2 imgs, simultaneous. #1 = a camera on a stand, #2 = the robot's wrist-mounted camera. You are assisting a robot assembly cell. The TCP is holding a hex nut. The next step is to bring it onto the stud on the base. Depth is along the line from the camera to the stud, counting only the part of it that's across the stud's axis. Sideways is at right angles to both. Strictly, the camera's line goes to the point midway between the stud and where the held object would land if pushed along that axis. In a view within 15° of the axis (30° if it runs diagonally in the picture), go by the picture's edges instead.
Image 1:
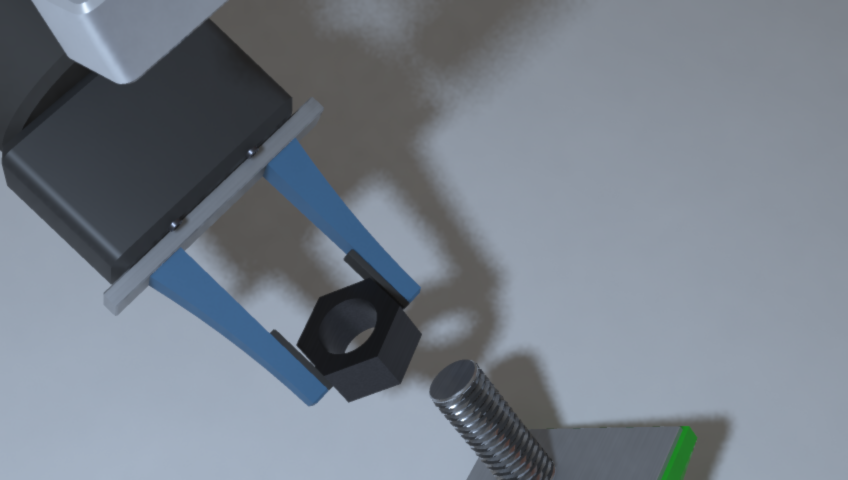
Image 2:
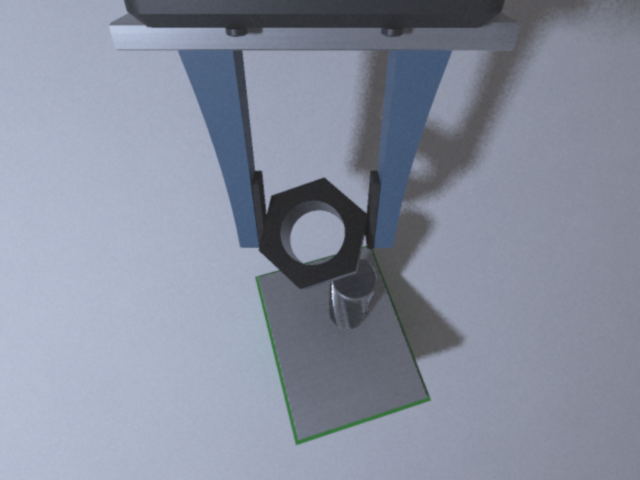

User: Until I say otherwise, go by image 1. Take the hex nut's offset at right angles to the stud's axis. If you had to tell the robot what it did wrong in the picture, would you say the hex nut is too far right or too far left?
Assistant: I'd say it's too far left.

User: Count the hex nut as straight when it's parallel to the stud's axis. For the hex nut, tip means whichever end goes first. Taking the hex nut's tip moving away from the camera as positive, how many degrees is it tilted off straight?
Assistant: 20°
